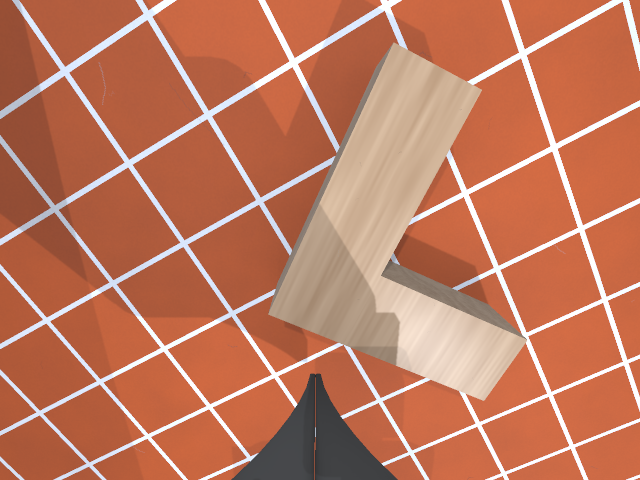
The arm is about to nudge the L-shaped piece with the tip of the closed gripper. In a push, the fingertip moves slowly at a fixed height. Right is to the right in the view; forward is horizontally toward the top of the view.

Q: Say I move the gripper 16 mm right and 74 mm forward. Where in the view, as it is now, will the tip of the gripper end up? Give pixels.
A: [357, 215]

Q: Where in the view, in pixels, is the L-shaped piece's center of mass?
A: [386, 254]

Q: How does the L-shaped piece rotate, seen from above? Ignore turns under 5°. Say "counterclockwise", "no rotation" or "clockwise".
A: clockwise

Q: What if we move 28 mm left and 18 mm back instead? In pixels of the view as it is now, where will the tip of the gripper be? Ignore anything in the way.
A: [252, 417]
